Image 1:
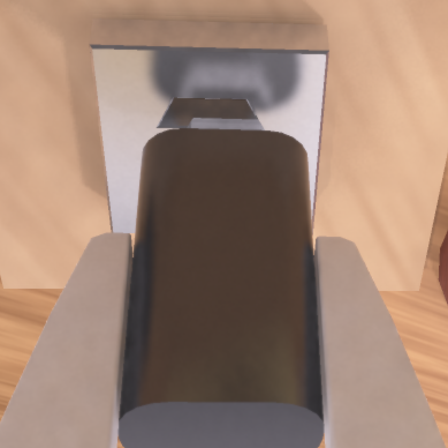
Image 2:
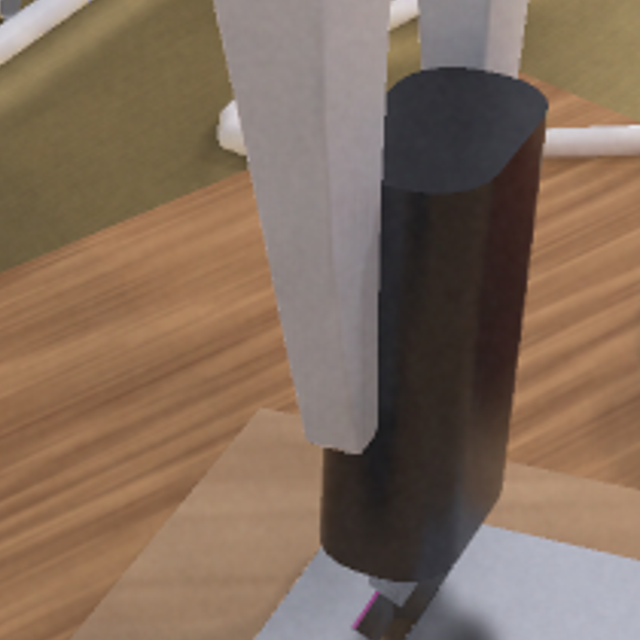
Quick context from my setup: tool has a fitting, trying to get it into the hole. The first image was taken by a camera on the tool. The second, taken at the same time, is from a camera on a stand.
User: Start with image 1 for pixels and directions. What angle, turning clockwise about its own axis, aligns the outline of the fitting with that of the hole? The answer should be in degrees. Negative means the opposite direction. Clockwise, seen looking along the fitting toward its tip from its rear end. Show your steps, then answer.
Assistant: Across its tip, its midline runs from [182, 127] to [269, 130]
Matched to the hole, that would run from [182, 128] to [269, 129]
So it's rolled about 1° clockwise
So: -1

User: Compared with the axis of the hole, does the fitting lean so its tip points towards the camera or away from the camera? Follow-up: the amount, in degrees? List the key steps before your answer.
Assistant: If it were straight, the fitting would be seen about 40° from end-on
It's seen about 44° from end-on
Its rear end leans 44 - 40 = 4° away from the camera, so its tip points towards the camera
So: Towards, 4°
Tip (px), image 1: [225, 128]
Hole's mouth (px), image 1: [210, 113]
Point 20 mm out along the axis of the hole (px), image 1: [207, 212]
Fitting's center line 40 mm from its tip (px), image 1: [222, 367]
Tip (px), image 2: [406, 565]
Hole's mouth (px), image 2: [398, 604]
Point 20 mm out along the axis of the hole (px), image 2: [397, 437]
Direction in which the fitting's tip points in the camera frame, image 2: [0.05, 0.81, 0.58]
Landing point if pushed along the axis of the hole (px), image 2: [406, 591]
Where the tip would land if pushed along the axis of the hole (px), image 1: [226, 114]

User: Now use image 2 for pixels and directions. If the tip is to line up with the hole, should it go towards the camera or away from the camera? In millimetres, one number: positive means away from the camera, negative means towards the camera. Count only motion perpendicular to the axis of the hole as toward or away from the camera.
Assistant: -2.1

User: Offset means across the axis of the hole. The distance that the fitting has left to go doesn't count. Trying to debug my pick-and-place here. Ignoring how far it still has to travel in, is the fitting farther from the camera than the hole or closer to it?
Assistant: Farther
